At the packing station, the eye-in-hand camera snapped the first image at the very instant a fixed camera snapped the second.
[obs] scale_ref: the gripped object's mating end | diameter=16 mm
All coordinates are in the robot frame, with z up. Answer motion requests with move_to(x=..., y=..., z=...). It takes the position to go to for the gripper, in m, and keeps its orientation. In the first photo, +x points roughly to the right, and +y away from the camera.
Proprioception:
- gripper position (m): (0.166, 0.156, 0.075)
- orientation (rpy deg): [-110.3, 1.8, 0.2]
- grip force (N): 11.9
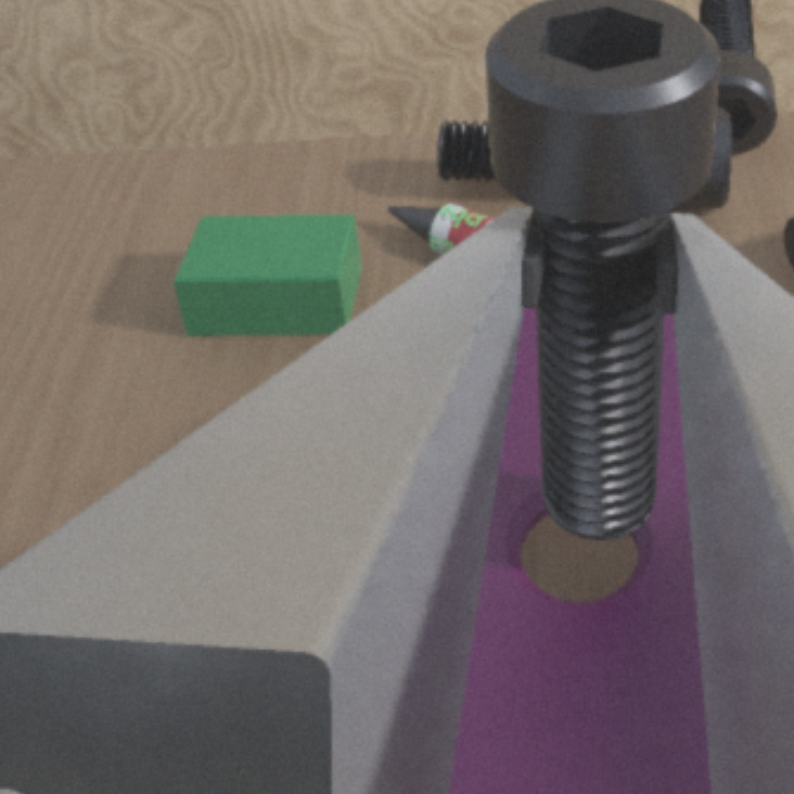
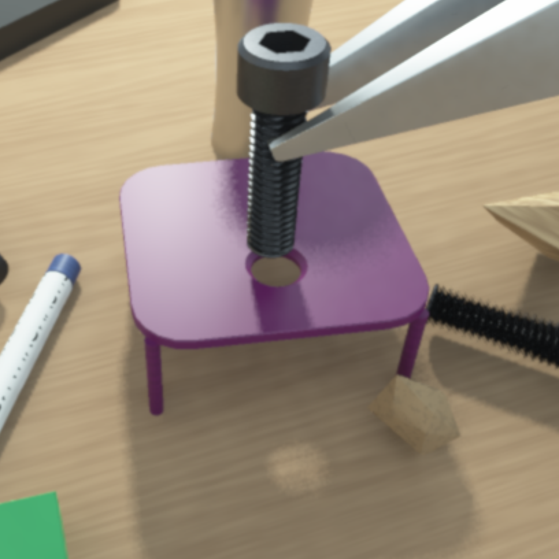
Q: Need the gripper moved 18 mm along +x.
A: move_to(x=0.184, y=0.156, z=0.075)
